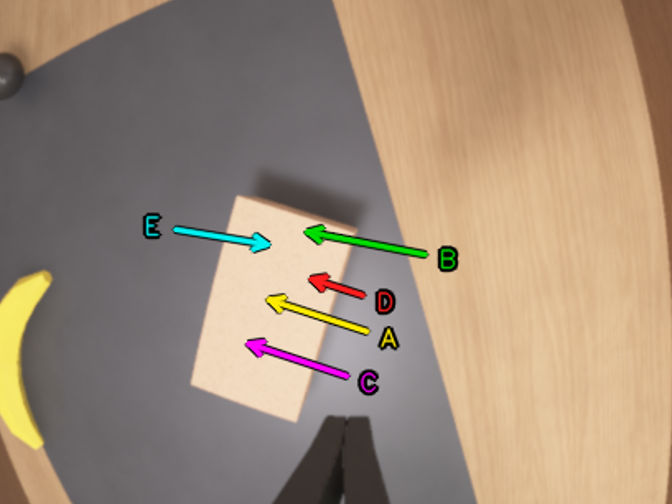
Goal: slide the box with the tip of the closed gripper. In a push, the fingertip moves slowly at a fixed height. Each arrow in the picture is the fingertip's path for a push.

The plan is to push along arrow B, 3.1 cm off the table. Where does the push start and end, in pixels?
From (425, 254) to (308, 232)

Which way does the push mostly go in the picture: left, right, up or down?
left

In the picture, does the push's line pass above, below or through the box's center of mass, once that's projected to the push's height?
Above it

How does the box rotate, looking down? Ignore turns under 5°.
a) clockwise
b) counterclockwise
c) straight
b
